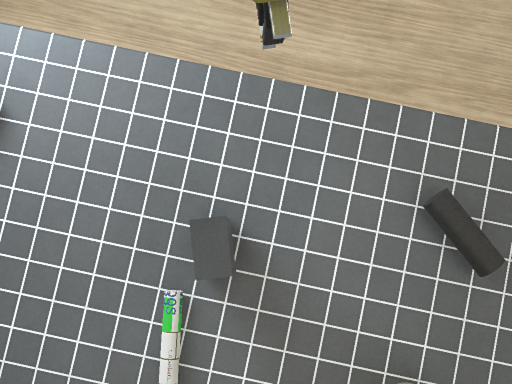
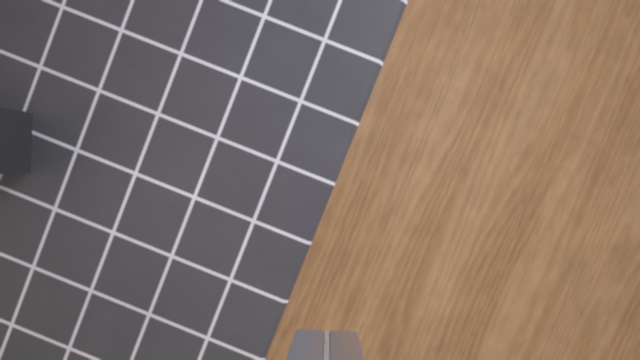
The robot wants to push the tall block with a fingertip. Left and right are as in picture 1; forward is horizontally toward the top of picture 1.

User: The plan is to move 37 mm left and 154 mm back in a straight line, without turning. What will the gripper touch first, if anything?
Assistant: The tall block
